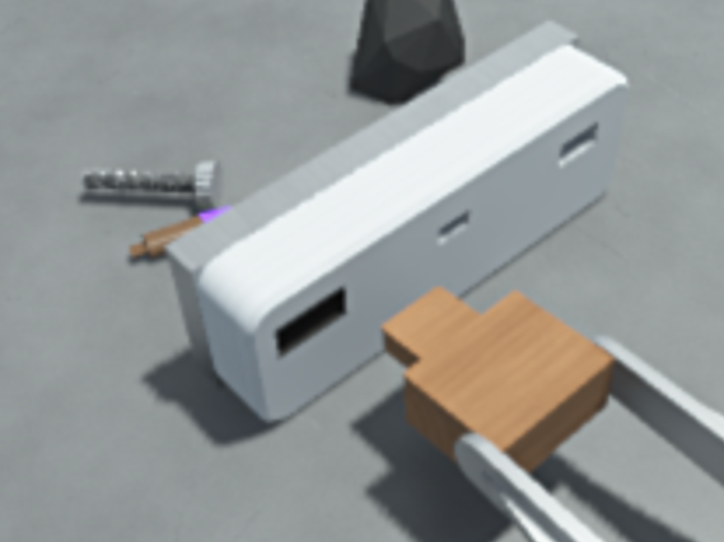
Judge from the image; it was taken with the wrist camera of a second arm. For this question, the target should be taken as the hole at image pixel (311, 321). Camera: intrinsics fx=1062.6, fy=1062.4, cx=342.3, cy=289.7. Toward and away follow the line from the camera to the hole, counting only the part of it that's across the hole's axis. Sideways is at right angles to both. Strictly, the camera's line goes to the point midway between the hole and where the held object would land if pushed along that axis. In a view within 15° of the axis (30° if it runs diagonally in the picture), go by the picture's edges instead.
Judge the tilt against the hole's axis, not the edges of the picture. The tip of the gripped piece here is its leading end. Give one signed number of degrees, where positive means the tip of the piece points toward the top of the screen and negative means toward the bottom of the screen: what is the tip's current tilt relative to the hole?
-2
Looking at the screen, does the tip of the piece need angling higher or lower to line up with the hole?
Higher
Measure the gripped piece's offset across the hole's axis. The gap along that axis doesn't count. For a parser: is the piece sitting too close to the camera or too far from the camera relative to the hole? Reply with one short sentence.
It is too far from the camera.
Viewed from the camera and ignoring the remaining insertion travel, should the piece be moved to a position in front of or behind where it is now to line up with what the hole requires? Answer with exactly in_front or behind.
in_front
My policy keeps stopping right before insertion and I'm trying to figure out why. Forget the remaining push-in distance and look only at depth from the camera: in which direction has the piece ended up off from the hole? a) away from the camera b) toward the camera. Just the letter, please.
a
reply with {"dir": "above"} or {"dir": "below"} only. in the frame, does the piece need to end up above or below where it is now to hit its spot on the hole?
{"dir": "below"}
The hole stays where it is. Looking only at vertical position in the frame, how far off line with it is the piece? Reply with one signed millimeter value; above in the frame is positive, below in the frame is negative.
+15.6 mm
